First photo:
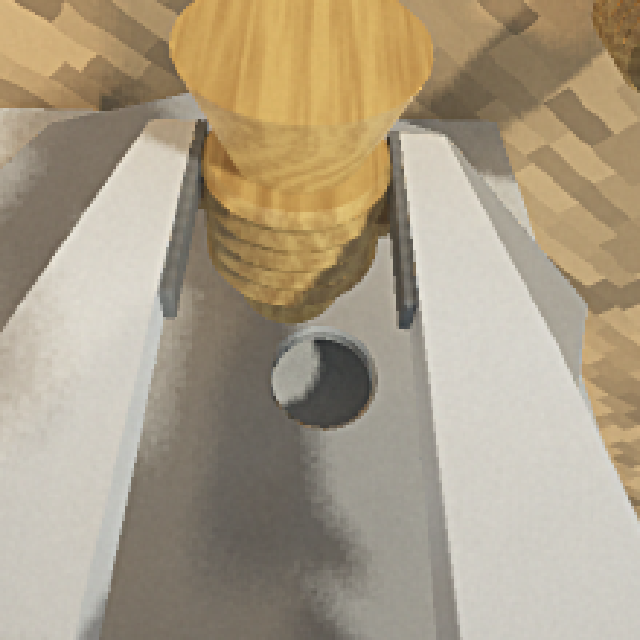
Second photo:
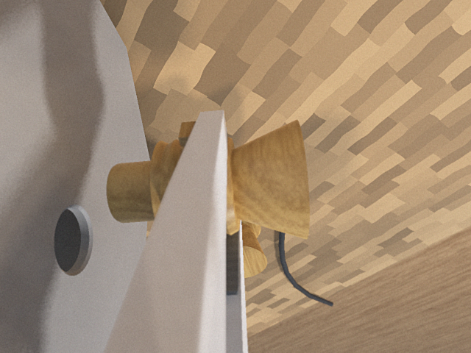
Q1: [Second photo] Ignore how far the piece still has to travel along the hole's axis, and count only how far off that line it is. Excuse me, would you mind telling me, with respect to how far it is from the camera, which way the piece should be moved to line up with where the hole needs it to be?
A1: Nearer the camera
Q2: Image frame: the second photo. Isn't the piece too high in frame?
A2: Yes
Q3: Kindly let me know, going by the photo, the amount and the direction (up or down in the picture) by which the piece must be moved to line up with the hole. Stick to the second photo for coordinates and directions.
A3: Down, 14 mm
